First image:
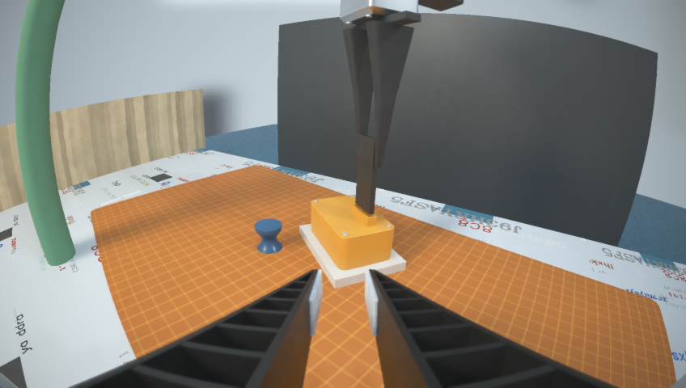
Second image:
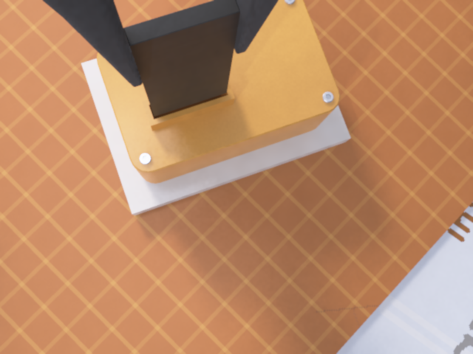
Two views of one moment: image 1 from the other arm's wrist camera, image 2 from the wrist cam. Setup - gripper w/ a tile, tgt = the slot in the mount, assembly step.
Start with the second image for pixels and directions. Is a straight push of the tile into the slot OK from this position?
Yes. It's lined up and straight, so push it straight in.
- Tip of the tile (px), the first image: [364, 208]
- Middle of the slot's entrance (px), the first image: [363, 210]
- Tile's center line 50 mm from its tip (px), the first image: [367, 154]
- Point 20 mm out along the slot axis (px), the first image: [365, 189]
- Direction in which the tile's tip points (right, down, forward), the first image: [-0.04, 0.93, 0.36]
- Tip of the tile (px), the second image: [188, 98]
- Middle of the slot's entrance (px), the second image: [188, 99]
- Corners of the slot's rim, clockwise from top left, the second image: [148, 104], [223, 80], [228, 95], [153, 119]
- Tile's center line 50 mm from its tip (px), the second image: [184, 44]
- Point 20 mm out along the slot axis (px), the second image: [187, 82]
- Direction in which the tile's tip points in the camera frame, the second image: [-0.07, 0.14, 0.99]
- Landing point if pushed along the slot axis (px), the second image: [188, 100]
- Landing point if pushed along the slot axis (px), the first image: [364, 210]
